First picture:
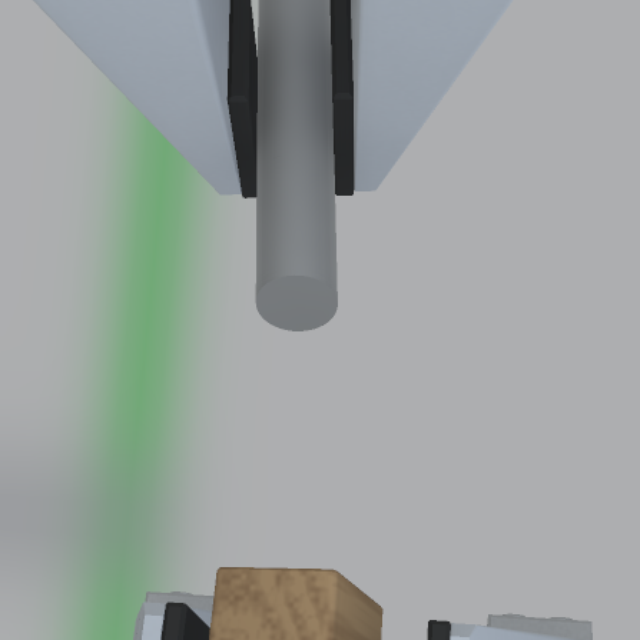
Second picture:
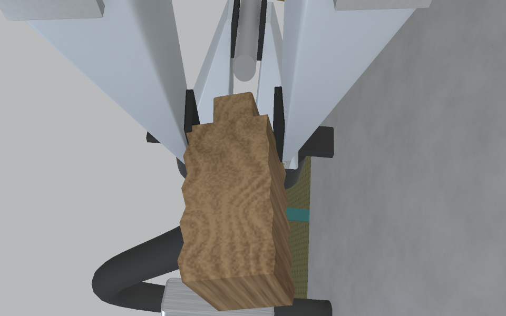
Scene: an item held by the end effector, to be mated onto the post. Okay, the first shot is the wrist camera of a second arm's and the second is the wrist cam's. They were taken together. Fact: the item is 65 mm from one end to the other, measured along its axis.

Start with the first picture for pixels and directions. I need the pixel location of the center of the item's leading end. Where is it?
(303, 587)
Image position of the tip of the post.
(296, 304)
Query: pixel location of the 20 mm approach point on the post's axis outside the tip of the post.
(298, 474)
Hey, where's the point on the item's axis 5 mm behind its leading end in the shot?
(299, 634)
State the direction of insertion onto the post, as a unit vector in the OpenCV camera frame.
[-0.01, -0.89, 0.46]
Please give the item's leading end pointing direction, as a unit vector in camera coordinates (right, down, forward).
[0.08, -0.89, 0.46]
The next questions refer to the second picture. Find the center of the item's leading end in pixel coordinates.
(239, 111)
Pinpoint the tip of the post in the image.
(244, 68)
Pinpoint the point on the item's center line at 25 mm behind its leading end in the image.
(240, 172)
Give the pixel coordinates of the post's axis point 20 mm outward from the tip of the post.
(240, 107)
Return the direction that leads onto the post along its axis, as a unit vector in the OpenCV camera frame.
[0.06, -0.85, 0.52]
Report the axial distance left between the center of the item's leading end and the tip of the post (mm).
30.0
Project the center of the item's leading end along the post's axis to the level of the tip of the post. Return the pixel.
(245, 50)
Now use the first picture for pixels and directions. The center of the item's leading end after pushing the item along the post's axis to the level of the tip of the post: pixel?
(301, 338)
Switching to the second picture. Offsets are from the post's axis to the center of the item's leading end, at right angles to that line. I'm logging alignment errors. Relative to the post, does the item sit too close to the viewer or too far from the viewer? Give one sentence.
It sits too close to the viewer.
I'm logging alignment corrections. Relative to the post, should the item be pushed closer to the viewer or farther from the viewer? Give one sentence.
It should be pushed farther from the viewer.
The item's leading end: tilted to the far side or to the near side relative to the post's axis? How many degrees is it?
0°
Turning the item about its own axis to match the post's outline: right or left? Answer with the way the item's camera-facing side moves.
right
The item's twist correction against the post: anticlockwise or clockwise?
The twist correction is clockwise.
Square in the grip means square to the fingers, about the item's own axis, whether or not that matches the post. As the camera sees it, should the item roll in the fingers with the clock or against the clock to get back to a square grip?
with the clock
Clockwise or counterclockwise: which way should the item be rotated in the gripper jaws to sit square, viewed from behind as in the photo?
Clockwise
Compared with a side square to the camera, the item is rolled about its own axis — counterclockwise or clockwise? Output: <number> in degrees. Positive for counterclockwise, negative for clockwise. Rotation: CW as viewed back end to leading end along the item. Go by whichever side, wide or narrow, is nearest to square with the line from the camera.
13
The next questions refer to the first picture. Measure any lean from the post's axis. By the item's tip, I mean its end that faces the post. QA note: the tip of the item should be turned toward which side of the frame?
Left
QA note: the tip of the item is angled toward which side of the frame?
Right
